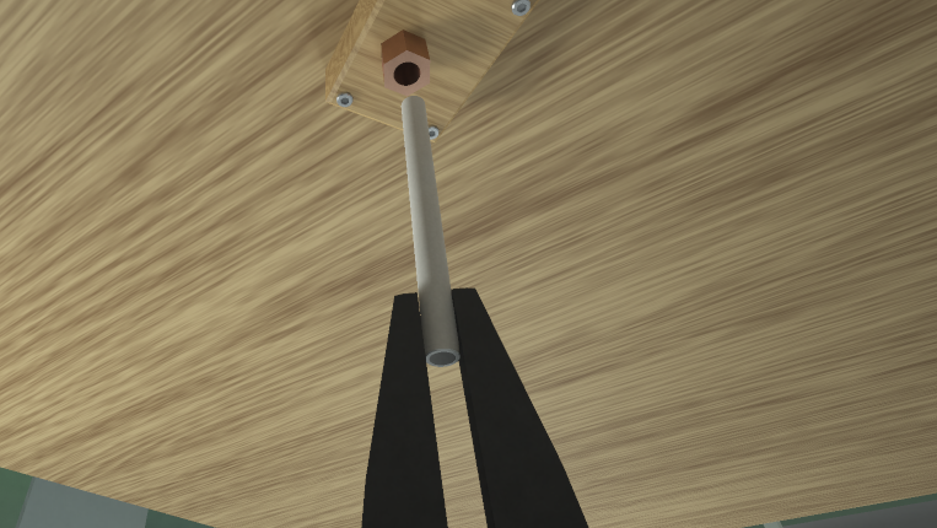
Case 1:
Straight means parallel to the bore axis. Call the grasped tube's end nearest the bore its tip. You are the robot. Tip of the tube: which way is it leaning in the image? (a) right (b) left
a

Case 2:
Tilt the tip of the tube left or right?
Left

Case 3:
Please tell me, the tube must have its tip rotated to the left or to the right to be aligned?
To the left.

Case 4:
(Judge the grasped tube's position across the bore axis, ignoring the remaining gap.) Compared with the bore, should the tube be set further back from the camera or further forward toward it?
Further forward

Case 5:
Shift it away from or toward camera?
Toward

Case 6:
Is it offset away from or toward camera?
Away
